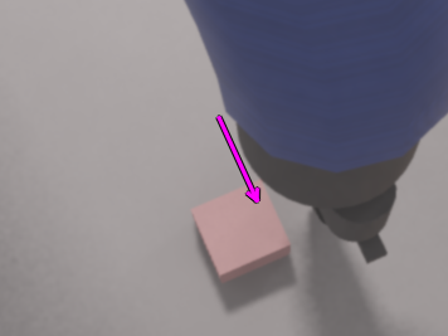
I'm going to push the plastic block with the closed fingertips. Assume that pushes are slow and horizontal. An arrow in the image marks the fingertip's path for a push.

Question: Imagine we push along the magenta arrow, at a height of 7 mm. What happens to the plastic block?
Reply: It slides, and turns clockwise by about 20° (seen from above).

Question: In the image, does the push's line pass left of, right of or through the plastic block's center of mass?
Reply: Right of it
